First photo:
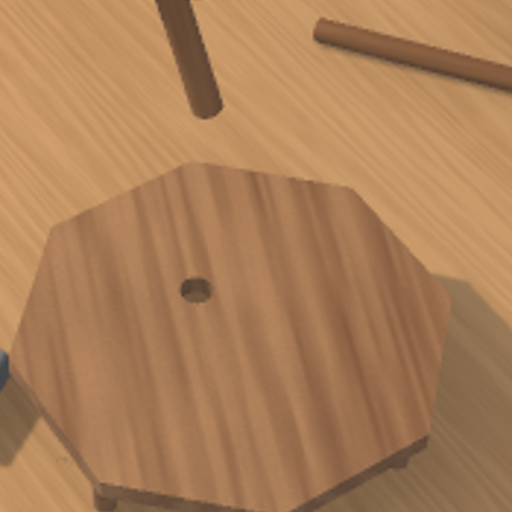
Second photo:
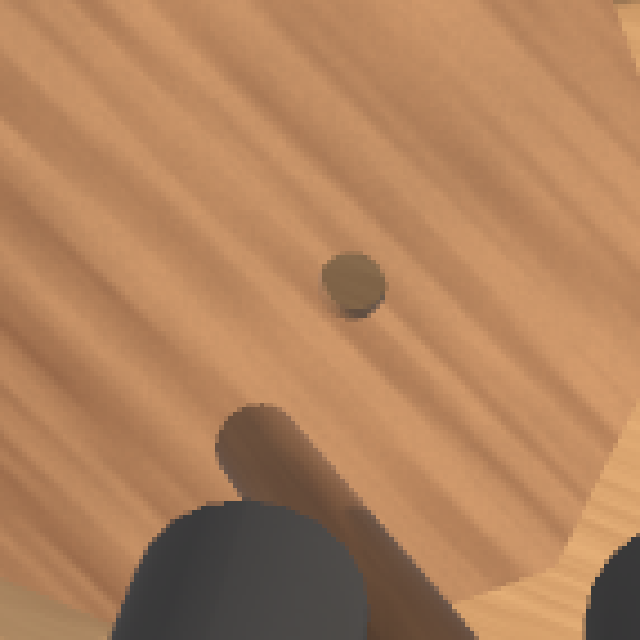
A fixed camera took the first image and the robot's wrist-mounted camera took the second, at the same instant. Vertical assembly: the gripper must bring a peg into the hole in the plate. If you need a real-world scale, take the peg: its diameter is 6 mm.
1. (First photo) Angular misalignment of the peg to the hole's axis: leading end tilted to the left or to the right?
right
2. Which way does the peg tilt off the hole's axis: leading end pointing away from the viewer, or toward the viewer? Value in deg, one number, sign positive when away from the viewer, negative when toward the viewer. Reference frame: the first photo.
-12
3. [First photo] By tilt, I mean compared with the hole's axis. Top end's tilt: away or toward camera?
away
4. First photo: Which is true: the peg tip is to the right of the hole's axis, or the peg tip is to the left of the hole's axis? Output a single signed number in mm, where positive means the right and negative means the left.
1.3
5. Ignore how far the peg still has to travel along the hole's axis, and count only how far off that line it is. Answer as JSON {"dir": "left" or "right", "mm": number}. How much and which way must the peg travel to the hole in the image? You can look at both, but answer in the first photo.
{"dir": "left", "mm": 1.3}
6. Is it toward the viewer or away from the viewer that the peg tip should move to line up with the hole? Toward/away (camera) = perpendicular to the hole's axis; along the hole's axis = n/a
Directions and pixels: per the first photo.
away
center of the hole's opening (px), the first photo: (196, 290)
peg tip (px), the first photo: (208, 111)
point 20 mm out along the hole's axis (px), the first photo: (198, 228)
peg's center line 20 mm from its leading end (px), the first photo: (180, 24)
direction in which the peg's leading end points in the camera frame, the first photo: [0.26, 0.78, 0.57]
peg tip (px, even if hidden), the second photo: (255, 442)
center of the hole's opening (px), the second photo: (351, 286)
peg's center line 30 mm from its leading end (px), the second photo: (379, 605)
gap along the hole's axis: 57.3 mm
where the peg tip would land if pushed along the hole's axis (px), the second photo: (327, 271)
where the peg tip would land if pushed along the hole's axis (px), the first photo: (202, 300)
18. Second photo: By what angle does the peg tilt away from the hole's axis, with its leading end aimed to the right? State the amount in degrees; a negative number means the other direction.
-20
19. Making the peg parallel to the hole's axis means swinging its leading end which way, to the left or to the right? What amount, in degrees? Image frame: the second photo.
right, 20 deg
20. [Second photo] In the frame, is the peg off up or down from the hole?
up
